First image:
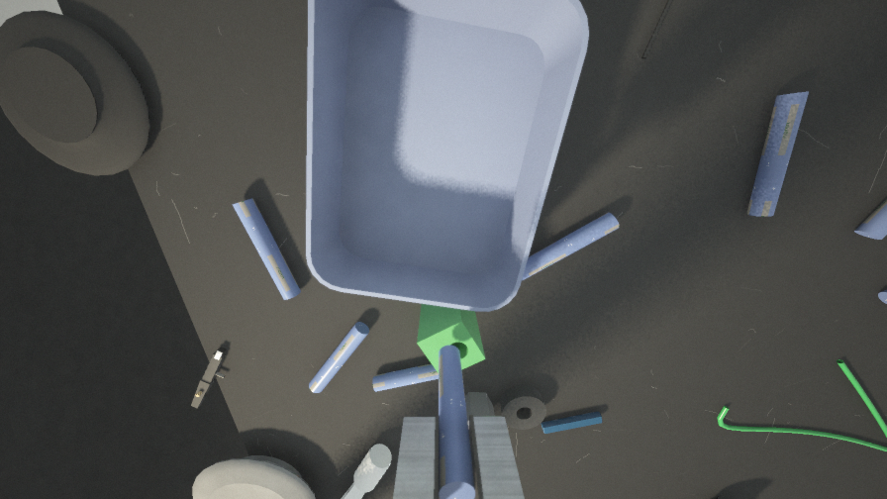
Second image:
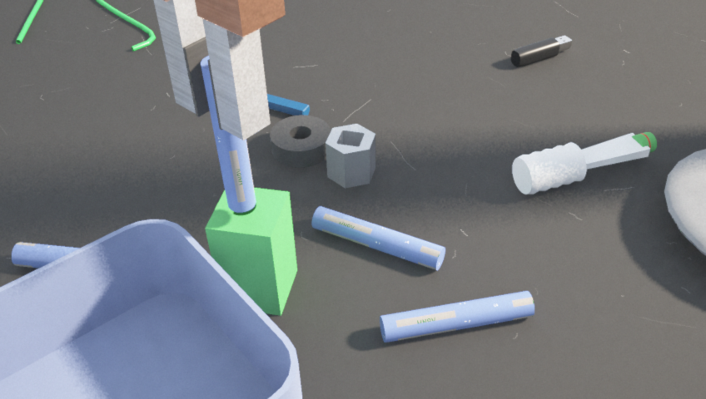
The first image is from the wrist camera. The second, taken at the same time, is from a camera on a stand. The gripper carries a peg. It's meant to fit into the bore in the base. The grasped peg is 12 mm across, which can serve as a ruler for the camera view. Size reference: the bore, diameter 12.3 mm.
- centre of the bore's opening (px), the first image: (457, 350)
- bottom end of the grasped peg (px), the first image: (449, 354)
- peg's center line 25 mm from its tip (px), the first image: (451, 389)
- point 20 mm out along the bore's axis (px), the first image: (460, 376)
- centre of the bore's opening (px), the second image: (242, 206)
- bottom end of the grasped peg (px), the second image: (241, 203)
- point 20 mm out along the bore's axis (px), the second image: (236, 171)
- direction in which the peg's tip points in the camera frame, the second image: [0.03, 0.75, 0.66]
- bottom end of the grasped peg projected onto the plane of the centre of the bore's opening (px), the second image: (244, 216)
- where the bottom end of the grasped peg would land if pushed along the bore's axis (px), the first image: (448, 345)

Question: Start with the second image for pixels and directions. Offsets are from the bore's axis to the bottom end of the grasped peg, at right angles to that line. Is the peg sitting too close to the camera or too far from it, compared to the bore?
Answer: Too close

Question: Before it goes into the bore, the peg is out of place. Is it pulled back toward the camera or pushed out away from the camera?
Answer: Pulled back
